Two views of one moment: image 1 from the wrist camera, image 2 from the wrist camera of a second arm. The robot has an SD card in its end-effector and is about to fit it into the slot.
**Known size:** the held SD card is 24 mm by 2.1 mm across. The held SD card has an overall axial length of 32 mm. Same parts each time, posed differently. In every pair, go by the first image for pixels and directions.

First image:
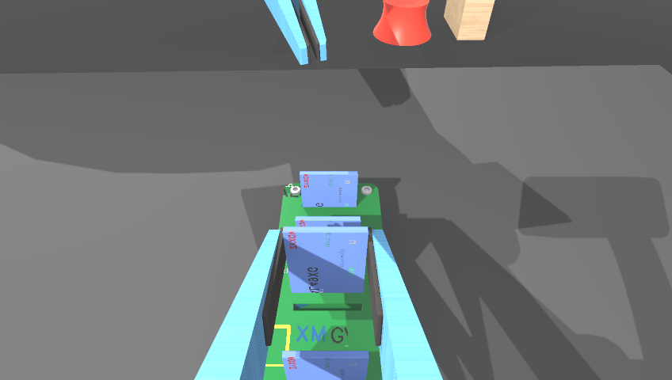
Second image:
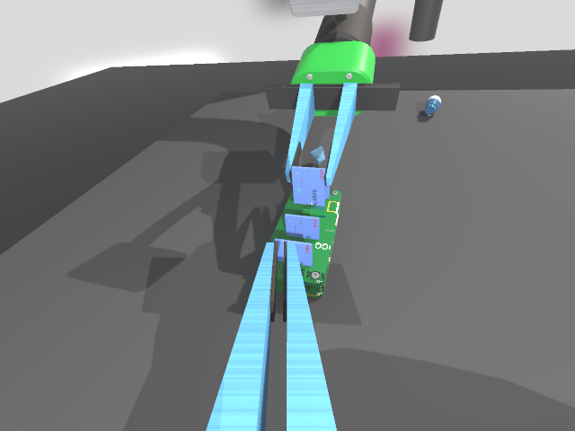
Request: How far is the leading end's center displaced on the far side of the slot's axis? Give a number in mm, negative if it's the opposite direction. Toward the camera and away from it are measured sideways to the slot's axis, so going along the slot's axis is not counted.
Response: 0.0

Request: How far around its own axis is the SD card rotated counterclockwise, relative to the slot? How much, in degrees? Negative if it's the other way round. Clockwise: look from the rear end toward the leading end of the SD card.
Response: 0

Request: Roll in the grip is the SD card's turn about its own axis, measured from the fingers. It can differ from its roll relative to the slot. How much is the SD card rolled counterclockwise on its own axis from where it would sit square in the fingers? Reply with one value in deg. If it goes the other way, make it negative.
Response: 0
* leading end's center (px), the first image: (327, 290)

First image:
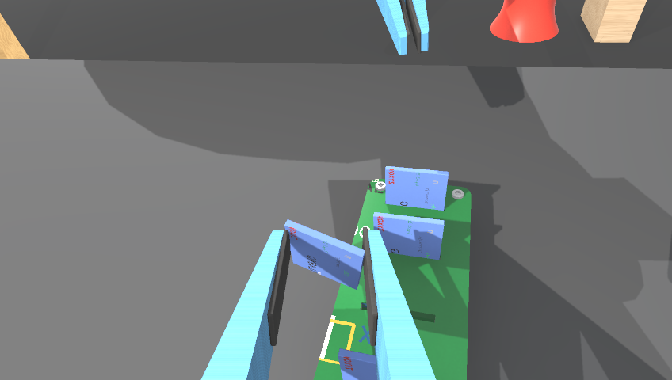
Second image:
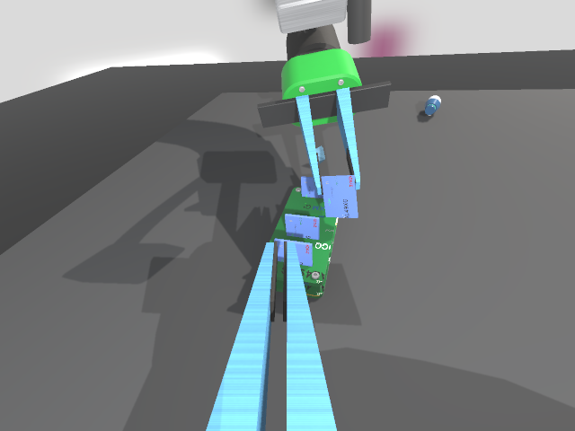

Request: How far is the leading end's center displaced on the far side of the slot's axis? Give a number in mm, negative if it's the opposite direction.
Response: 13.3

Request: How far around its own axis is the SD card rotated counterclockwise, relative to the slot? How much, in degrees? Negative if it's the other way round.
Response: -9

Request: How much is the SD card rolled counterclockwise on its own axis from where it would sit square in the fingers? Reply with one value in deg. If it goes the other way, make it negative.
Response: -23
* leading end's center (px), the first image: (325, 273)
